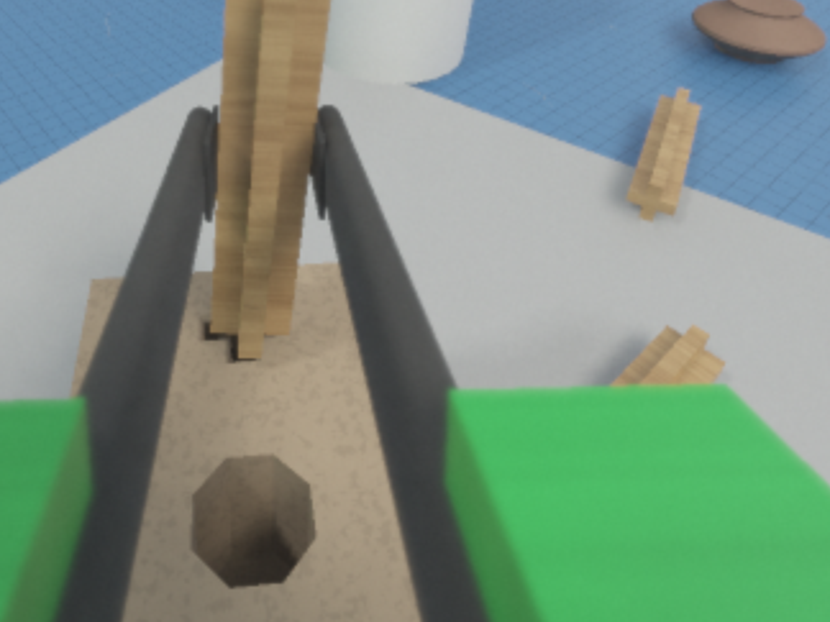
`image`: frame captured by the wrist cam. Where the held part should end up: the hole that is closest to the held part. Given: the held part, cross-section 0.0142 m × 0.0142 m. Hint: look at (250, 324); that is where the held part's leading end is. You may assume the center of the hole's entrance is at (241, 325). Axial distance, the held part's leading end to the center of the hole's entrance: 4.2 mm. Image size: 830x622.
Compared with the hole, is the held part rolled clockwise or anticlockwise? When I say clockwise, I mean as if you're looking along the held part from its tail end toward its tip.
Clockwise
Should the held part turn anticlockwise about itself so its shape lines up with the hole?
Yes
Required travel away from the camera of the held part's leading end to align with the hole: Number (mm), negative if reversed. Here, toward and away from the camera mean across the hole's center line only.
4
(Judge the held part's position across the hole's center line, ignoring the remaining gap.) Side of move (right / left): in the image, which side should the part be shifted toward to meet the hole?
Left
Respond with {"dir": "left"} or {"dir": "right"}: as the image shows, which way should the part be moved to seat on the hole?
{"dir": "left"}
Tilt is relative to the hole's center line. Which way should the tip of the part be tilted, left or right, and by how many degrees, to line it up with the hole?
Right, 5 degrees
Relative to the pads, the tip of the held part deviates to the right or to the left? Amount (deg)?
5° left
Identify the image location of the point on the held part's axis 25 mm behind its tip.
(258, 220)
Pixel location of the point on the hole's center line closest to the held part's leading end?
(241, 309)
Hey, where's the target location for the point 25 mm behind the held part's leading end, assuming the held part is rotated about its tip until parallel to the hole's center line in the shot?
(246, 220)
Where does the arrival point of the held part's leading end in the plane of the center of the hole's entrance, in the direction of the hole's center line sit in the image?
(250, 340)
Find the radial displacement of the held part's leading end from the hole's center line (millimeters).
4
